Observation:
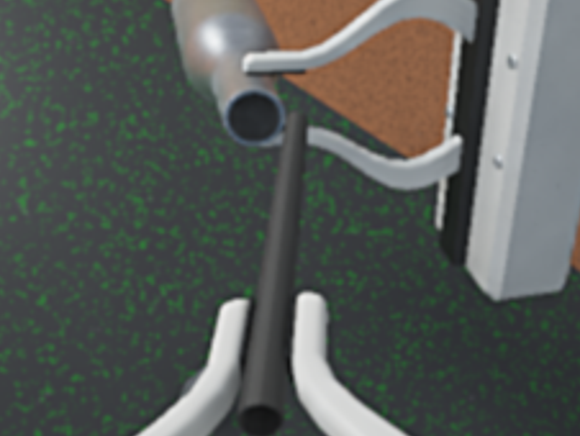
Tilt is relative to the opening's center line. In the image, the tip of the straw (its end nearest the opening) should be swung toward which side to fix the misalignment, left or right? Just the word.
left
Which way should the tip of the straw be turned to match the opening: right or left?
Left
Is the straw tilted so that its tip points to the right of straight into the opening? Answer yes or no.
yes
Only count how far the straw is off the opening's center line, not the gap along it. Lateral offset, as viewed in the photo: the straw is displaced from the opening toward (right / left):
Right
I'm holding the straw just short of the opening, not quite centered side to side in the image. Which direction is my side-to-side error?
Rightward.
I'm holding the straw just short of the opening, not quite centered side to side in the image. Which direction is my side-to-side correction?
Leftward.
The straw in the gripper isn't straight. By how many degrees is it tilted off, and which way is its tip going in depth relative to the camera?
7°, tip away from the camera
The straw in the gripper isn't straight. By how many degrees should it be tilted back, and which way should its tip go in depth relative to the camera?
7°, tip toward the camera
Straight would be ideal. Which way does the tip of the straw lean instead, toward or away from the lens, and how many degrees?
Away from the lens, 7°
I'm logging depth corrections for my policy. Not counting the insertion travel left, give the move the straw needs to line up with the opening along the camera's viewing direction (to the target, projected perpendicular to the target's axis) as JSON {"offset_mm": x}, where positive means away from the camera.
{"offset_mm": 2.9}
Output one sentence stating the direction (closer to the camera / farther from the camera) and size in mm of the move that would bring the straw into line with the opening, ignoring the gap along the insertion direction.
Move it 2.9 mm farther from the camera.
